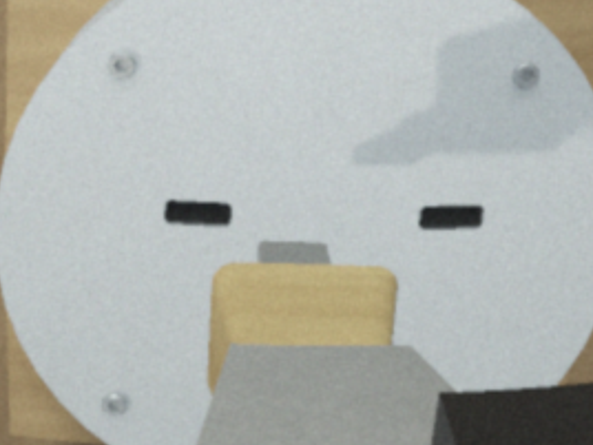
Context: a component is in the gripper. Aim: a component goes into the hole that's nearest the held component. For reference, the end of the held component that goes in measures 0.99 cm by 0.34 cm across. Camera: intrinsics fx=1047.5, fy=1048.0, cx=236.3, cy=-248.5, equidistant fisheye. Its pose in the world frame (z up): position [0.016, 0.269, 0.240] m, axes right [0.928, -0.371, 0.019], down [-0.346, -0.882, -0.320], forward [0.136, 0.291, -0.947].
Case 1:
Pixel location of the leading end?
[292, 251]
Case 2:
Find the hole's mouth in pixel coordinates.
[198, 213]
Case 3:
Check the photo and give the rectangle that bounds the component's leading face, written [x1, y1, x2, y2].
[258, 240, 325, 262]
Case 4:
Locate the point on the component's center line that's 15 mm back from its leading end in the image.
[297, 295]
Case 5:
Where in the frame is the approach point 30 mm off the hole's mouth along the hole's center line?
[191, 292]
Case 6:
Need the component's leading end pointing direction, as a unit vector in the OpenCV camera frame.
[0.01, 0.07, 1.00]
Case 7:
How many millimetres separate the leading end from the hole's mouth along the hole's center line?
21 mm
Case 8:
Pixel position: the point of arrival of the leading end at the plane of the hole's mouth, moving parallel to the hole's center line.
[284, 199]
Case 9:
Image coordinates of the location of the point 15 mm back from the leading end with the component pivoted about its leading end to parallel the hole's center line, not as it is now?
[299, 296]
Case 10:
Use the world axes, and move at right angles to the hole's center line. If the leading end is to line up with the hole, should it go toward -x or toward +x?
-x
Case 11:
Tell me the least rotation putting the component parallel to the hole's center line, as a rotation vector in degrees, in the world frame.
[1, 1, 0]
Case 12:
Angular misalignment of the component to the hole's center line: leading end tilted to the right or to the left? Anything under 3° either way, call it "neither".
neither
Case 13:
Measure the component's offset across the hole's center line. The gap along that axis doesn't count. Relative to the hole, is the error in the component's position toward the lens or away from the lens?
Toward the lens
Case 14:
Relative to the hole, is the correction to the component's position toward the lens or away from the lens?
Away from the lens
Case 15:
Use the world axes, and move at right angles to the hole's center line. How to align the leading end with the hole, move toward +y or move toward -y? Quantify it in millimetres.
3 mm +y
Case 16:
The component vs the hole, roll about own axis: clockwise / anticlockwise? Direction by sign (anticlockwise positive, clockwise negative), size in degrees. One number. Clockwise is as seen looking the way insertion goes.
0
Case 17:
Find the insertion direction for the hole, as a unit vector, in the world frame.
[0.11, 0.24, -0.97]
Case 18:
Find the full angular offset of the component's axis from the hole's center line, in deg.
1
